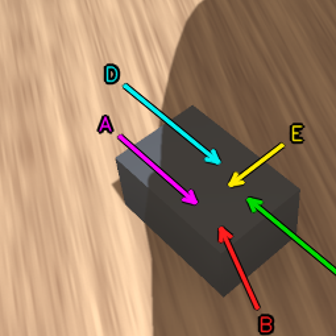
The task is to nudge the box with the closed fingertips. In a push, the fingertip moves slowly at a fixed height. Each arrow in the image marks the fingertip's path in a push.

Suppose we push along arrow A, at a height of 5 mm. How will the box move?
It slides along with almost no turn.
